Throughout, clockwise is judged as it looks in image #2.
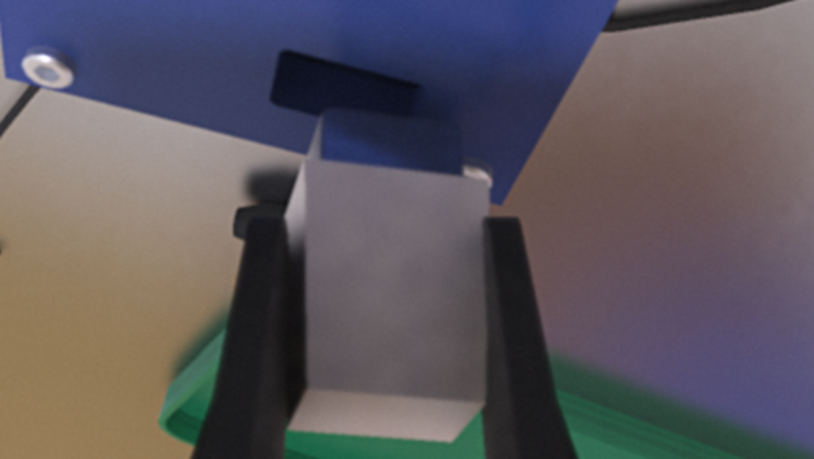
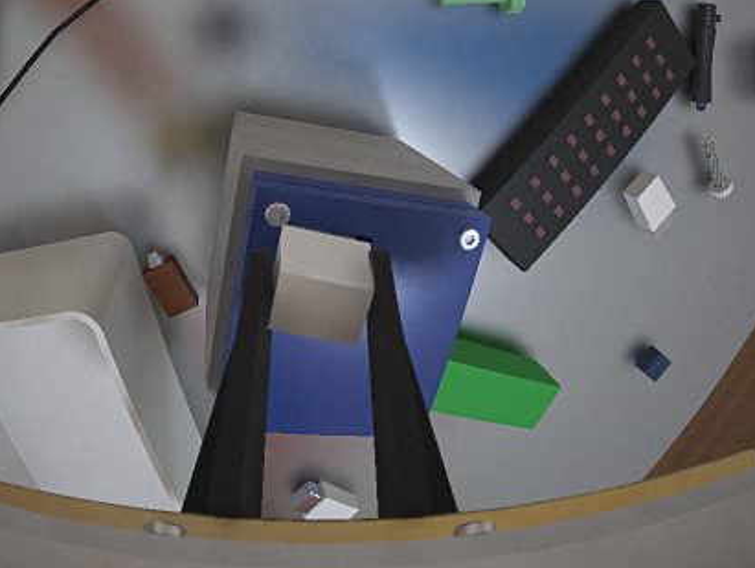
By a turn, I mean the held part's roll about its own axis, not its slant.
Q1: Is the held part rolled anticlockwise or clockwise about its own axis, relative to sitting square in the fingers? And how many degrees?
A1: Clockwise, 13 degrees
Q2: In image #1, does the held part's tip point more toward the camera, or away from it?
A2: Away
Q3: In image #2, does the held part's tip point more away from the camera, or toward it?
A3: Away
